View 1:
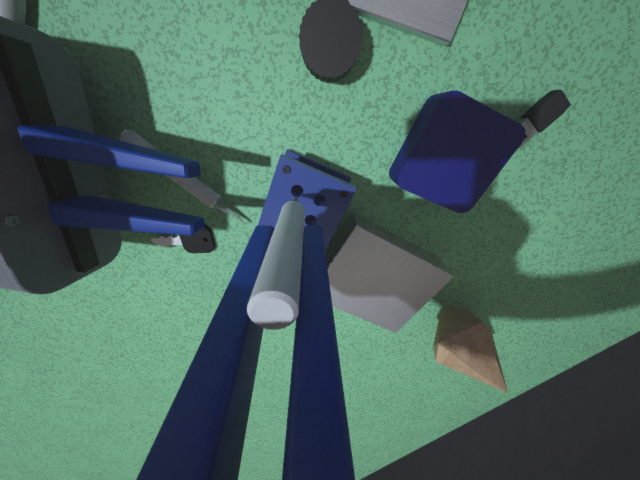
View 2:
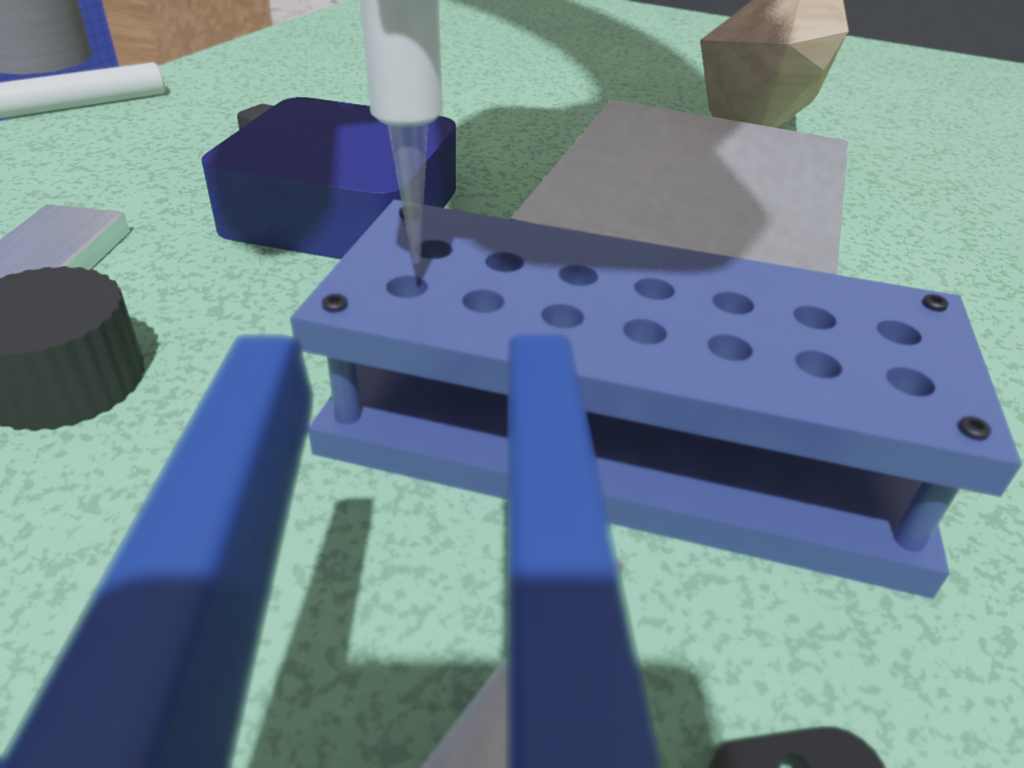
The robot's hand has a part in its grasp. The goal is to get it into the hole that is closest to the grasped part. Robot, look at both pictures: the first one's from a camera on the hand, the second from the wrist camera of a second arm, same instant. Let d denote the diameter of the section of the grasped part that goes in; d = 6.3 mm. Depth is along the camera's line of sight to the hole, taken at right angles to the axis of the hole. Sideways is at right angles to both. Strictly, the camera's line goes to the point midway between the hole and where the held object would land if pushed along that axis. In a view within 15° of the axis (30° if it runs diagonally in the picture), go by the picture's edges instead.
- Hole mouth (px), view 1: (297, 191)
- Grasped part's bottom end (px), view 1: (296, 196)
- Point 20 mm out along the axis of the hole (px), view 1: (293, 202)
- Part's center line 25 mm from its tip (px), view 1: (293, 211)
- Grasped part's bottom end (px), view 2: (416, 261)
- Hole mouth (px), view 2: (406, 286)
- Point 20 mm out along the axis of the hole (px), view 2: (402, 179)
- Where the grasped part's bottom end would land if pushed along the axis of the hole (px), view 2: (417, 286)
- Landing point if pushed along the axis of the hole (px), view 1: (297, 194)

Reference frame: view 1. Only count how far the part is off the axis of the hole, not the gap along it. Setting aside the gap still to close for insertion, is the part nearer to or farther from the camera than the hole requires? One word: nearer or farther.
farther

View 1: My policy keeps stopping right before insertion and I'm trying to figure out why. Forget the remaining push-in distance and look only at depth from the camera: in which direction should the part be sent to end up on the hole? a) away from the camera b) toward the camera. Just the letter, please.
b

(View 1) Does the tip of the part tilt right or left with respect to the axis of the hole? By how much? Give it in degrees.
2° left

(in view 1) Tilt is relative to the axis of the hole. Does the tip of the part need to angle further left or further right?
Further right

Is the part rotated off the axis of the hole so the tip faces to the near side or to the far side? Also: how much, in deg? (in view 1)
2° to the far side
